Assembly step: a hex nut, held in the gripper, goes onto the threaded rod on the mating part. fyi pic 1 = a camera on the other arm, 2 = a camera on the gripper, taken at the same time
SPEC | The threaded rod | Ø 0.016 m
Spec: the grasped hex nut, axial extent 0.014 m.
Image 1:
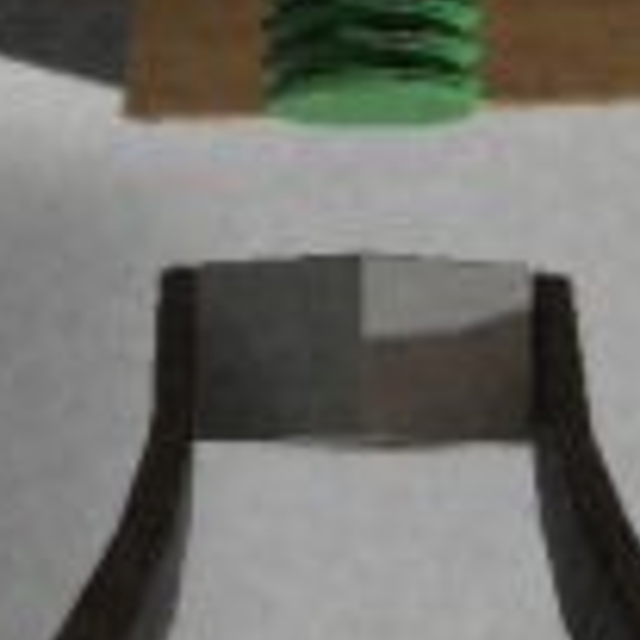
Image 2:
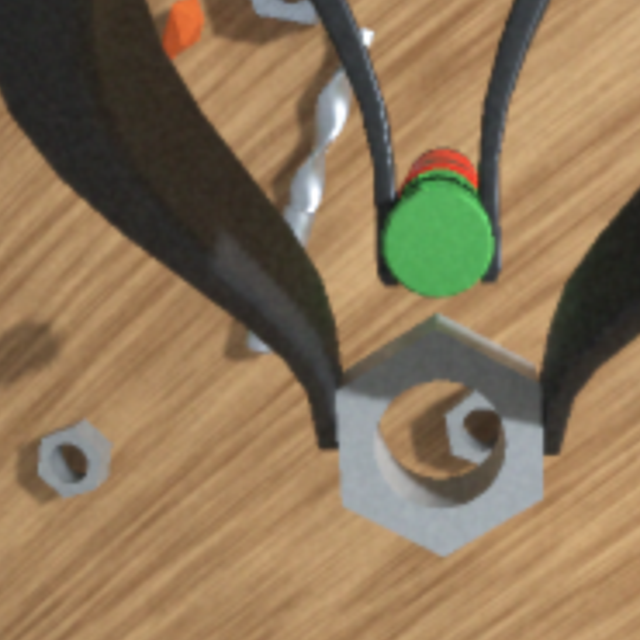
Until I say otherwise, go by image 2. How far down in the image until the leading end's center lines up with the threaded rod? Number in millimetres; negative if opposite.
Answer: -23

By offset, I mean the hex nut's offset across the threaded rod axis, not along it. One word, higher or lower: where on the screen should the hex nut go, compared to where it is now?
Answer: higher

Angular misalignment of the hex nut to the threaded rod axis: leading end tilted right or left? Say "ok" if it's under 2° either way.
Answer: ok

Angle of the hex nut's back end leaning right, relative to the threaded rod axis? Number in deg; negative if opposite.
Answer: 0
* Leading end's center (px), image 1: (364,275)
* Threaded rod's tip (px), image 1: (369,111)
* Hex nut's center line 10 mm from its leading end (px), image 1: (363,400)
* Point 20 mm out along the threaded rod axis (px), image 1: (366,398)
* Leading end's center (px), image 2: (440,419)
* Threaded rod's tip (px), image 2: (437,244)
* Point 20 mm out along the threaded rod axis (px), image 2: (436,263)
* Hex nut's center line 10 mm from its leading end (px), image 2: (440,438)
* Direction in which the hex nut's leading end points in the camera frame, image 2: [-0.02, -0.36, 0.93]
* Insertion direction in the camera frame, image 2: [-0.02, -0.38, 0.93]
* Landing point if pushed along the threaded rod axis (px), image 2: (441,403)
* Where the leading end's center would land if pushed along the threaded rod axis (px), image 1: (366,160)
